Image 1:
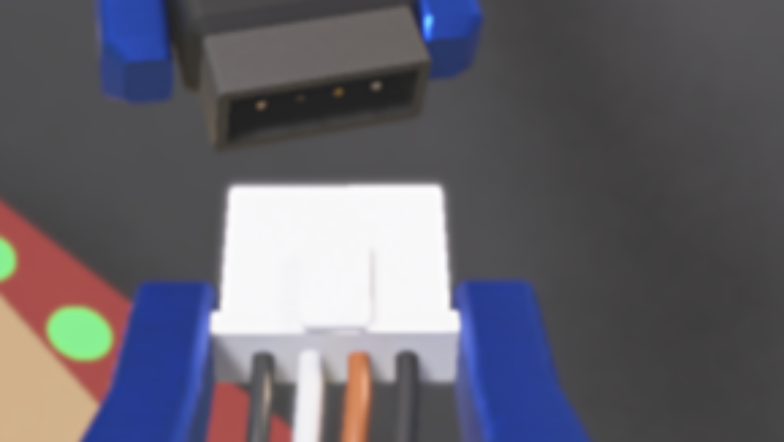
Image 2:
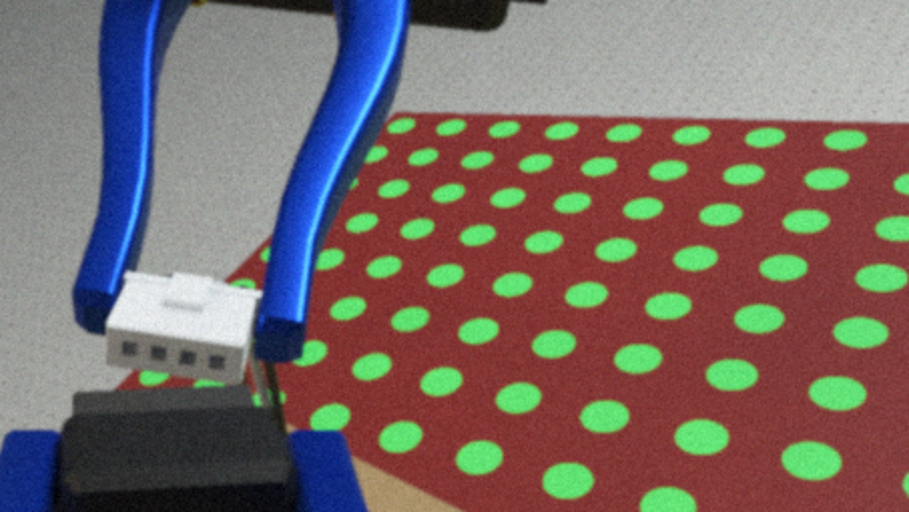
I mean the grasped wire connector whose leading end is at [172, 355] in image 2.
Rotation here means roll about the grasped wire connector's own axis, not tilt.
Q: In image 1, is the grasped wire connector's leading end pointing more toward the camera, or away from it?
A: away
